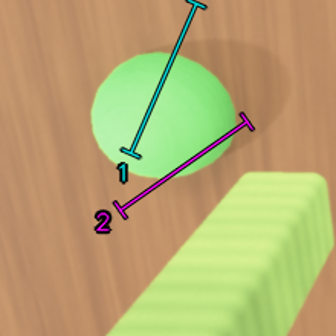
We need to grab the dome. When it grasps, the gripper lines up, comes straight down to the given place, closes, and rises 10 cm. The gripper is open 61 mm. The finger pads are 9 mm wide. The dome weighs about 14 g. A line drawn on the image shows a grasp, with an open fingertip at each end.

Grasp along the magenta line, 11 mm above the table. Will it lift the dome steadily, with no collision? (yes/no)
no
